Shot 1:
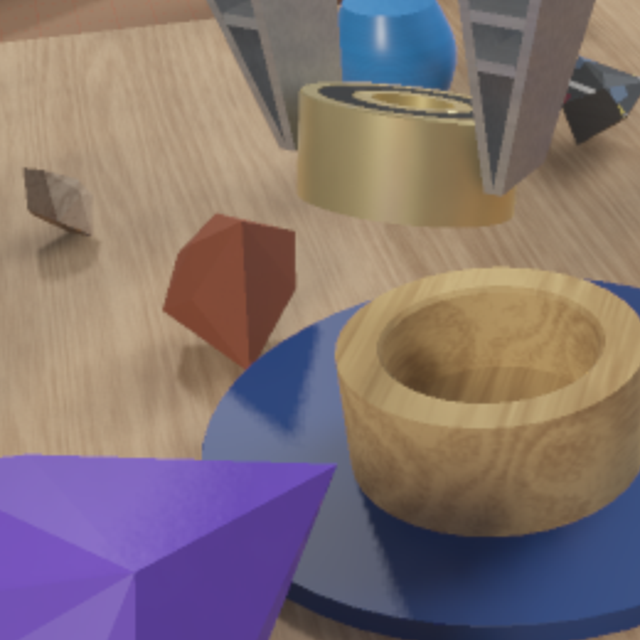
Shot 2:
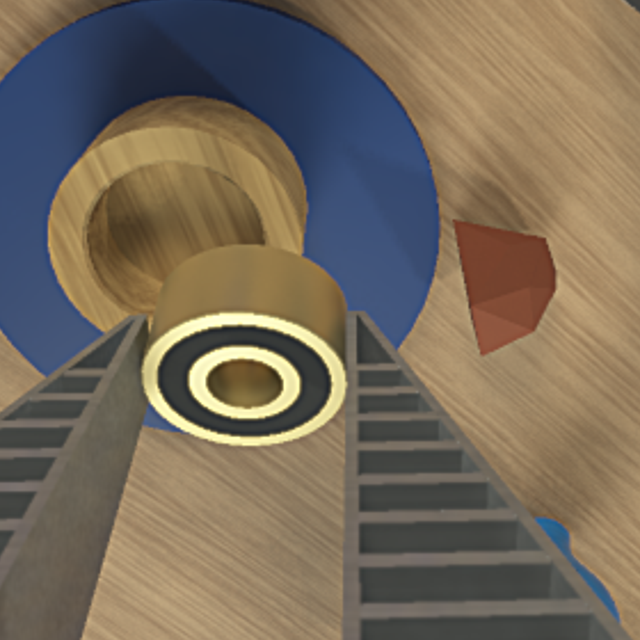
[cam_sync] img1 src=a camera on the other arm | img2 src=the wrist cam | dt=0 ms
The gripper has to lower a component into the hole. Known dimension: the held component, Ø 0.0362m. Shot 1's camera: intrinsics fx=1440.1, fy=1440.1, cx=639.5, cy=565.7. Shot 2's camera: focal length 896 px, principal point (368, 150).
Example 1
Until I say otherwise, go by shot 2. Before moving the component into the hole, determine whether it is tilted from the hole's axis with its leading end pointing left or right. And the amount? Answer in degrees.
Left, 5°
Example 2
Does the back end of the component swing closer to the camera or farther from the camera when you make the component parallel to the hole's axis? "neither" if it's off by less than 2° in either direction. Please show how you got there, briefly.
Leading end at (253, 314)
10 mm back along its center line: (248, 355)
If it were straight, that would be at (247, 343)
The difference has a component of 13.1 px farther from the camera
At about 4.8 px/mm, that's 13.1 / 4.8 = 2.7 mm
Its back end leans asin(2.7 / 10) = 16° that way, so its leading end points closer to the camera
=> Closer
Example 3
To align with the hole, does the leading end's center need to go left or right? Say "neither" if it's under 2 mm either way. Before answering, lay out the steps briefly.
Leading end at (253, 314), hole at (175, 246)
Gap along the axis ≈ 19.7 mm
Pushed straight in, it lands at (262, 266)
Its miss has a component of 88.9 px right
Scale that way ≈ 4.8 px/mm
Offset = 88.9 / 4.8 = 18.5 mm
=> Left
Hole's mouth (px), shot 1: (491, 341)
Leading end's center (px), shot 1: (406, 201)
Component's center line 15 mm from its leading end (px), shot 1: (412, 110)
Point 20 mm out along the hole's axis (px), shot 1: (484, 233)
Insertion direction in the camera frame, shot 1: [0.00, 0.77, 0.64]
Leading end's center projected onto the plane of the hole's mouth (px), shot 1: (417, 305)
